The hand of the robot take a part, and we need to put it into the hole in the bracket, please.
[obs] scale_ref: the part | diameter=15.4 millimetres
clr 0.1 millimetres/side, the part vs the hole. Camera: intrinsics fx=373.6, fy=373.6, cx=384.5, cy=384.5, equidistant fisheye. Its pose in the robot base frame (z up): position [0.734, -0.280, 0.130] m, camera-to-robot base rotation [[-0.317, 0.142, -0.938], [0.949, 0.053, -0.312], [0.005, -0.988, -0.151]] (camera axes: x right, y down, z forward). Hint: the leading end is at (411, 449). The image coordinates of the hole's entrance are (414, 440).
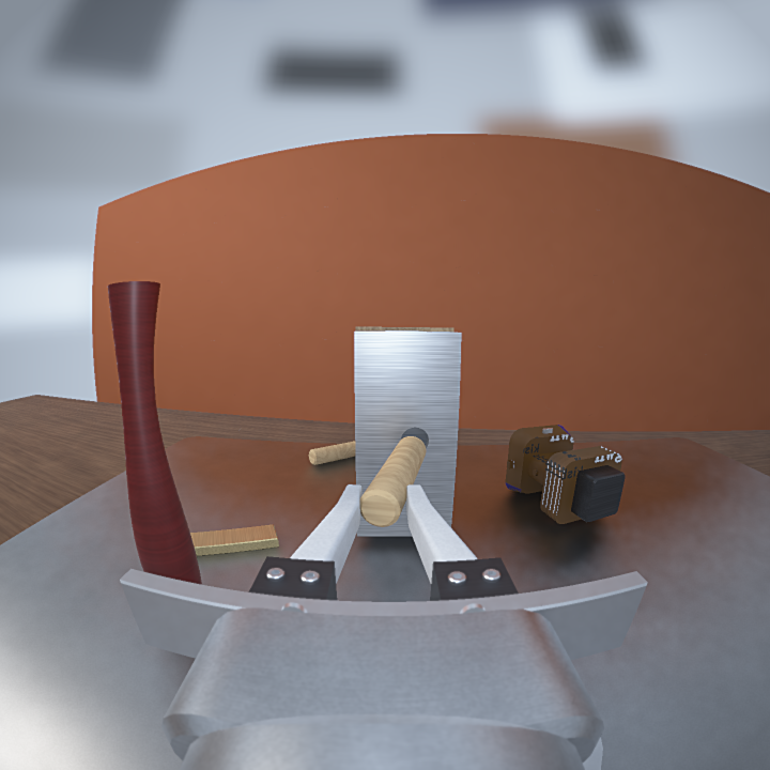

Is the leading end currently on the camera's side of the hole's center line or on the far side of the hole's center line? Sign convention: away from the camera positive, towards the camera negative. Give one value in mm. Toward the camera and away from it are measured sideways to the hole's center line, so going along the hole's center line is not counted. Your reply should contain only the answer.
0.1
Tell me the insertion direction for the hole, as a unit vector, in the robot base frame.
[-0.95, -0.32, 0.00]
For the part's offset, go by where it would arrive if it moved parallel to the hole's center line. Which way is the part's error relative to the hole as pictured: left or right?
Left
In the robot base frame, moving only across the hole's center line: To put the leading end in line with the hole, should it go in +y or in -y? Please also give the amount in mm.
2.4 mm +y
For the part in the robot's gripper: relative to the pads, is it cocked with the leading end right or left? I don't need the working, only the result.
right
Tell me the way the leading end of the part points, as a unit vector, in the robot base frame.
[-1.00, -0.08, 0.01]
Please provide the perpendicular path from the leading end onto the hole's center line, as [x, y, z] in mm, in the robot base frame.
[-0.8, 2.4, 0.7]
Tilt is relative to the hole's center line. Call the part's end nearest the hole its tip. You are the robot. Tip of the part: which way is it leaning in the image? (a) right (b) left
a
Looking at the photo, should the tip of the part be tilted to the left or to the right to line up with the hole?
To the left.
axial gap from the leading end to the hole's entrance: 12.6 mm
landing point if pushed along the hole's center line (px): (410, 442)
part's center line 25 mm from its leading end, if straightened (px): (415, 466)
